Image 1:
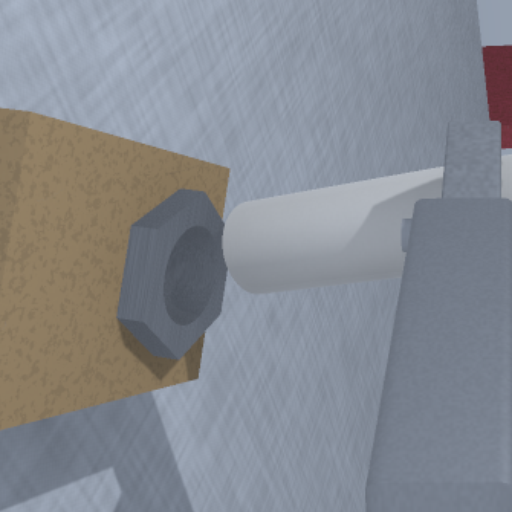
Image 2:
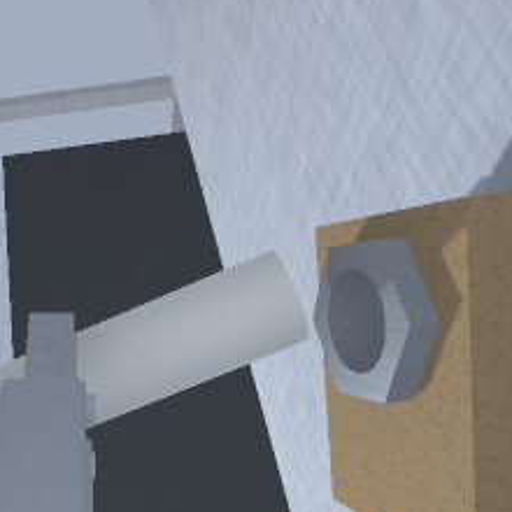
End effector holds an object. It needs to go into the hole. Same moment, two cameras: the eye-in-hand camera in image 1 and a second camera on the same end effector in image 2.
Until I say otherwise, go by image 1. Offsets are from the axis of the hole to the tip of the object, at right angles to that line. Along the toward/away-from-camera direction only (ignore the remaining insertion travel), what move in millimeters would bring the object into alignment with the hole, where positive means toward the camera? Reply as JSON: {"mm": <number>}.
{"mm": 6}

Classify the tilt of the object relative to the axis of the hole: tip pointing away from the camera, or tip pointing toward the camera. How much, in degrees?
away, 17°

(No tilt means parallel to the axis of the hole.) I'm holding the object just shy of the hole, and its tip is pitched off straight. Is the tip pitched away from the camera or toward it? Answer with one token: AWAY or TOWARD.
AWAY

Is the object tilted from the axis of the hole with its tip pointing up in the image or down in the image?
down

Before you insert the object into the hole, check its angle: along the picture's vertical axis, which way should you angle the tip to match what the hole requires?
Up

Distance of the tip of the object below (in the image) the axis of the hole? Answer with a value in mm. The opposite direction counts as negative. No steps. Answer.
-8

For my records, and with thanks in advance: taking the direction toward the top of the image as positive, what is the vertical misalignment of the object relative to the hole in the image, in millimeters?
+8 mm
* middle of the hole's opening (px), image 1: [192, 275]
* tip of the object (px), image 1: [256, 247]
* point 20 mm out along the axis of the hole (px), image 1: [279, 288]
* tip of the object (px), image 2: [288, 295]
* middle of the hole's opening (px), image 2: [354, 321]
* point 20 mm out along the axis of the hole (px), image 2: [262, 334]
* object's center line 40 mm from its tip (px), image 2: [115, 366]
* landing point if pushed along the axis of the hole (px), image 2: [334, 289]
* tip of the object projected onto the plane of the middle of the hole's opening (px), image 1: [212, 241]

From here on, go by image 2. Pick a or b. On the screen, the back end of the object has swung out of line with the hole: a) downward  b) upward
a

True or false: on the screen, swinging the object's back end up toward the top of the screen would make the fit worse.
False
